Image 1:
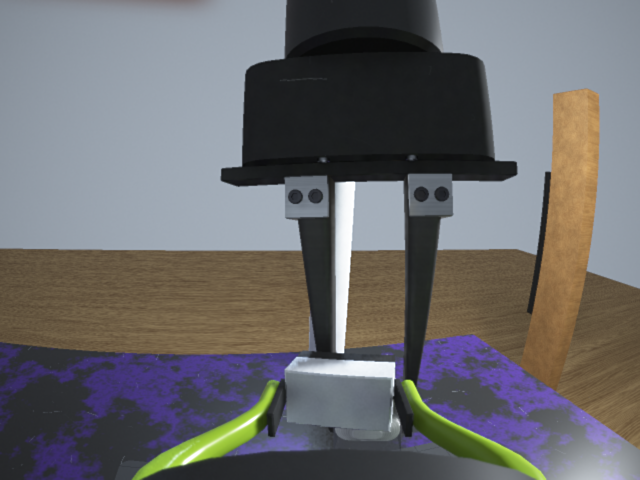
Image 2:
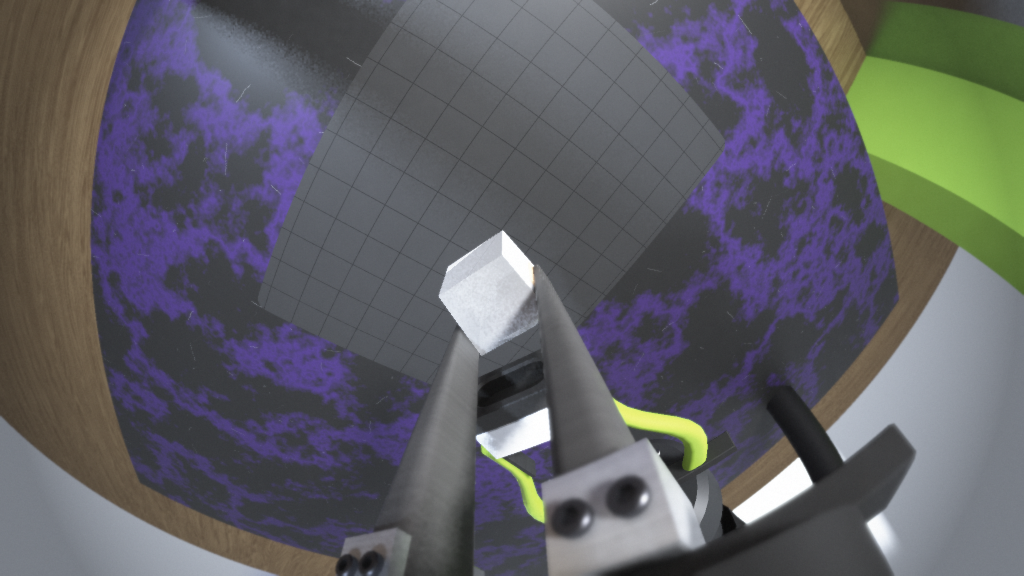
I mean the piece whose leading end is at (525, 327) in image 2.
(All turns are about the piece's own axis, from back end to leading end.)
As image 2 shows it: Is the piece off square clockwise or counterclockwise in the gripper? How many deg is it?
0°
